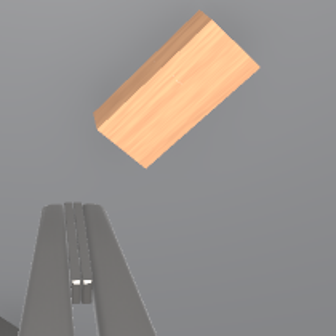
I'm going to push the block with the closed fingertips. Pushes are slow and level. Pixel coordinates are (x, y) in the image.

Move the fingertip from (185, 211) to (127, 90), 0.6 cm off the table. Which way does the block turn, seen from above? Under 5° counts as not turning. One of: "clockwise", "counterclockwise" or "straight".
clockwise
